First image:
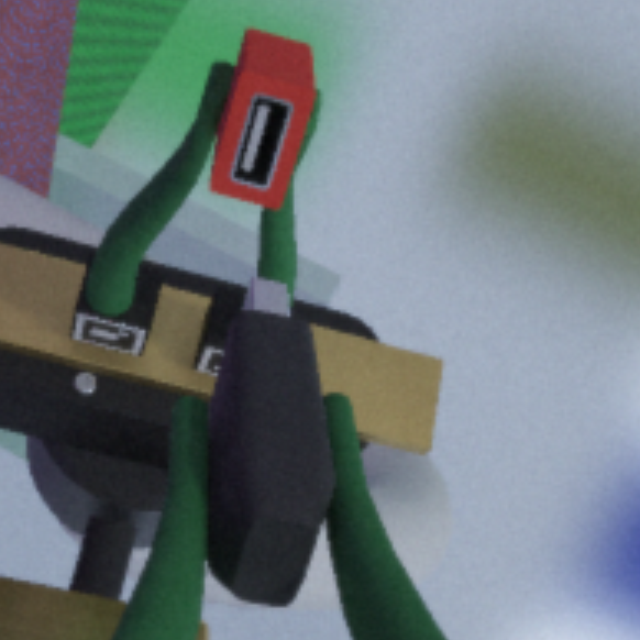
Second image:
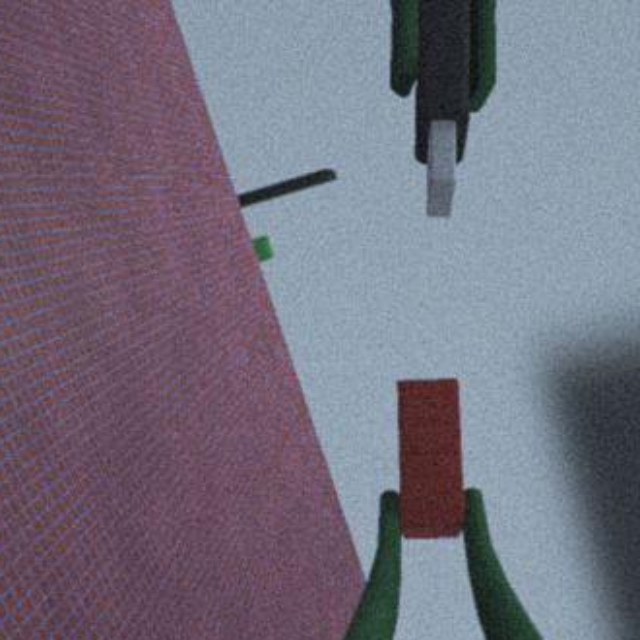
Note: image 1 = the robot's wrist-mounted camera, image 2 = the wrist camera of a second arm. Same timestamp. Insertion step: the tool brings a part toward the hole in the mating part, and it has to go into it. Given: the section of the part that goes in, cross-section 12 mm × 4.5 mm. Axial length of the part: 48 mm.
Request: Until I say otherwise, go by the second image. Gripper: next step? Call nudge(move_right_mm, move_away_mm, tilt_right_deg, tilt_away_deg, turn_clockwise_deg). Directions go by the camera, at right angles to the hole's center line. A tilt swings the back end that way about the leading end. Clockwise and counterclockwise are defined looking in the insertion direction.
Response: nudge(-3.8, 11.4, -2, -1, 2)
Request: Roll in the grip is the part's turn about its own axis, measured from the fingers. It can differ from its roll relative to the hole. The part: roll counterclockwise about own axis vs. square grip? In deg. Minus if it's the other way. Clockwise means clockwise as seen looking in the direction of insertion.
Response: -14
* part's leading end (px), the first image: [257, 323]
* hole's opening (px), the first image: [261, 142]
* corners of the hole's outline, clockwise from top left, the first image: [256, 96], [290, 105], [265, 186], [233, 177]
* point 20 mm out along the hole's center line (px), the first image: [258, 192]
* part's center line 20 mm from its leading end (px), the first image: [262, 406]
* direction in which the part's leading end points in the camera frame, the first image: [-0.02, -0.46, 0.89]
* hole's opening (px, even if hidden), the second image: [427, 395]
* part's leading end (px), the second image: [440, 199]
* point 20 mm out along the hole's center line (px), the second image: [423, 295]
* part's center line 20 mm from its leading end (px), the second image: [441, 104]
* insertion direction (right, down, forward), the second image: [0.03, 0.98, -0.21]
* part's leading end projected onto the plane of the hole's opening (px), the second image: [447, 373]
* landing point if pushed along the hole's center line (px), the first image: [261, 221]
